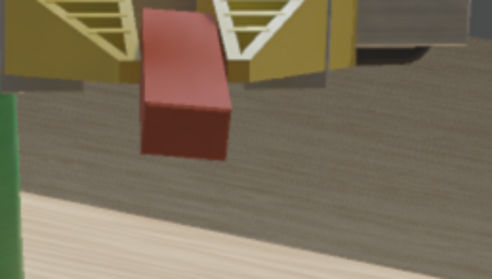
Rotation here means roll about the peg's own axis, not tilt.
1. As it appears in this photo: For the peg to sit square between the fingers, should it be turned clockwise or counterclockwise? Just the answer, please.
counterclockwise
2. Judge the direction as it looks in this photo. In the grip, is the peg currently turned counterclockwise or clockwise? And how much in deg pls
clockwise, 4 degrees
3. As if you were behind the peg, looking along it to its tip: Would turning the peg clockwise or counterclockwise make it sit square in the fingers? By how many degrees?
clockwise, 4 degrees
